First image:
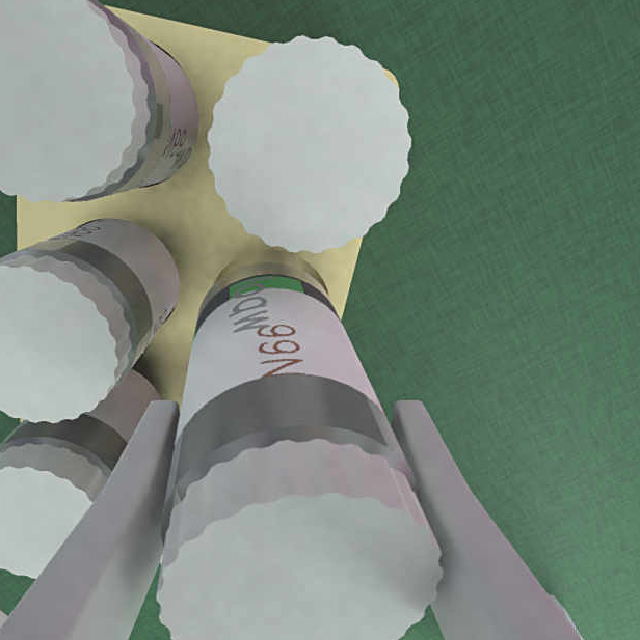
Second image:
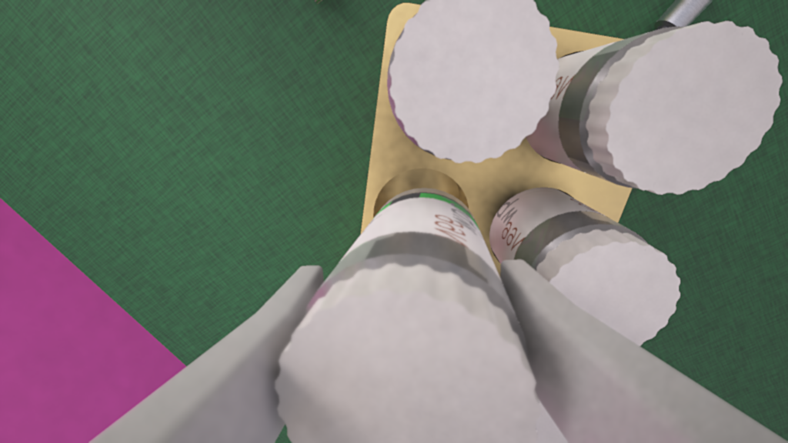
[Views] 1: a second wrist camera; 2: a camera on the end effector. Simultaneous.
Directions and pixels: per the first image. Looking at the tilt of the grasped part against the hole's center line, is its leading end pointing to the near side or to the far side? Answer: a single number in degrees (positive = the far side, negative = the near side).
-4.4
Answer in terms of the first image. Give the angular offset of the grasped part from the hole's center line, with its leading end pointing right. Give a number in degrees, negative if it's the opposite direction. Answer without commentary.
-6.4
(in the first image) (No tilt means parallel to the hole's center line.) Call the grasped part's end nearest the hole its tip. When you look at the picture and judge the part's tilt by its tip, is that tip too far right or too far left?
The tip is too far left.
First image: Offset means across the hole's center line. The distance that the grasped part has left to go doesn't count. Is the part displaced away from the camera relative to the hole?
No
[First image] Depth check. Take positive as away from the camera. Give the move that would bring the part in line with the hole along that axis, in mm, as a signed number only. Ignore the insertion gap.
+3.4
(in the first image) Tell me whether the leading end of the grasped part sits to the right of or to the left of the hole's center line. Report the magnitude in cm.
Left, 0.05 cm
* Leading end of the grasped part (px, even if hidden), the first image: (266, 325)
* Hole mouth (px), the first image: (269, 309)
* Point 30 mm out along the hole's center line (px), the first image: (267, 335)
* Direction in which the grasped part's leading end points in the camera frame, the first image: [-0.10, -0.43, 0.90]
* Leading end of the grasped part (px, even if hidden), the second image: (424, 240)
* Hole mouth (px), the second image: (420, 215)
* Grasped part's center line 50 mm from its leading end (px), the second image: (418, 284)
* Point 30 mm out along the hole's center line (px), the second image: (424, 235)
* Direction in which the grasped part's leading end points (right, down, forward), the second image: [0.13, -0.25, 0.96]
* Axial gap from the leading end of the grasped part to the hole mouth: 2.84 cm
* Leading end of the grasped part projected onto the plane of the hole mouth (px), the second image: (421, 221)
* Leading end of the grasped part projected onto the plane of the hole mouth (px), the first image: (269, 301)
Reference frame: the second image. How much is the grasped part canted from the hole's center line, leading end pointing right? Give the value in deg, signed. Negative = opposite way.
5.1
